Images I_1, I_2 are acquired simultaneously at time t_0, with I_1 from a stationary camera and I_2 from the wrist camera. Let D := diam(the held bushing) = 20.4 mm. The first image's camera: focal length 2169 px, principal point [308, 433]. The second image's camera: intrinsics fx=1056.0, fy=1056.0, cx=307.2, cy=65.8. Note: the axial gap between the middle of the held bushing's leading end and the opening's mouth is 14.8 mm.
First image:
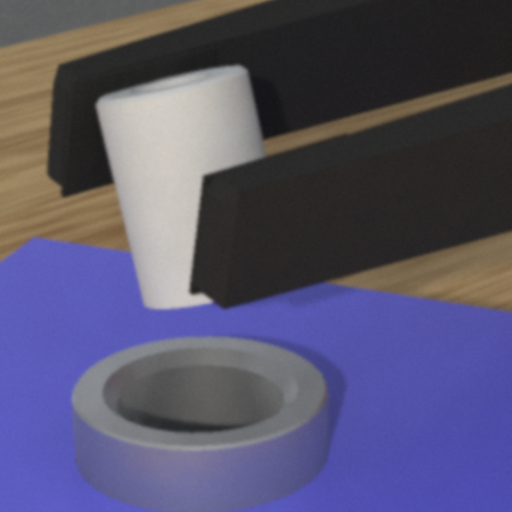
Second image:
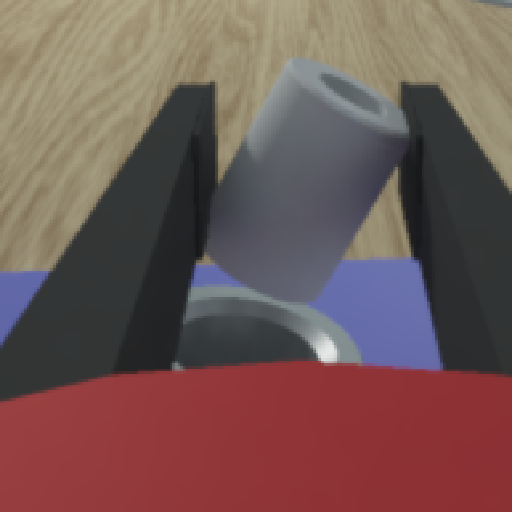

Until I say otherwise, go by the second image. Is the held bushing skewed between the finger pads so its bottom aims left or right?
left

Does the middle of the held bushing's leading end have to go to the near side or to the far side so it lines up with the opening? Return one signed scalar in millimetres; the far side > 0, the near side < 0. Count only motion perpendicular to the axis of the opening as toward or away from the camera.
2.6

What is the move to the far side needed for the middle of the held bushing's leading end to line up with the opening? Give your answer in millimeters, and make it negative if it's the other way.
2.6

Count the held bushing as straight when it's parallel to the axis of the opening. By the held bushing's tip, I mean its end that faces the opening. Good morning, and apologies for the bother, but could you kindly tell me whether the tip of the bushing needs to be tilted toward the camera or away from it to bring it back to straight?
Away

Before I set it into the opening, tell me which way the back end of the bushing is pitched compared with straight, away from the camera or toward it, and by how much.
Away from the camera by 1.7°
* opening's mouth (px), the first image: [200, 388]
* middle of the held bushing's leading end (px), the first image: [217, 287]
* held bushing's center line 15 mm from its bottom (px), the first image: [192, 178]
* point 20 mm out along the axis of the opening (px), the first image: [195, 253]
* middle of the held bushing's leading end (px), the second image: [258, 259]
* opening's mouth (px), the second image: [249, 342]
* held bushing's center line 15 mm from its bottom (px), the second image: [308, 172]
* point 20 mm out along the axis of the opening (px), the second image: [274, 220]
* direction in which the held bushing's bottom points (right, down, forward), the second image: [-0.48, 0.85, 0.22]
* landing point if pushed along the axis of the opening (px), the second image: [239, 349]
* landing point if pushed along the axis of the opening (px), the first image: [220, 386]
